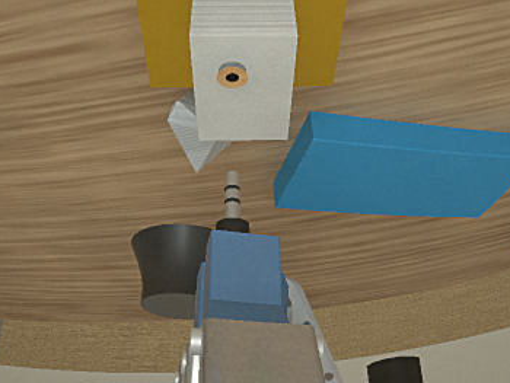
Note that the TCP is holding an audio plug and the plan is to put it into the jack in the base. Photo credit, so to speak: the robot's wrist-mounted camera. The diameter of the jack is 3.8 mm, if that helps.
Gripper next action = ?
It's lined up and straight, so push it straight in.
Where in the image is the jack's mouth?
(232, 77)
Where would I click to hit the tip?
(232, 173)
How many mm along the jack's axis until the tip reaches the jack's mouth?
31.3 mm
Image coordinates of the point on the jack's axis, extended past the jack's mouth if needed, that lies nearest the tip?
(232, 173)
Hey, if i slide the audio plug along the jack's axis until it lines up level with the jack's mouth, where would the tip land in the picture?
(232, 77)
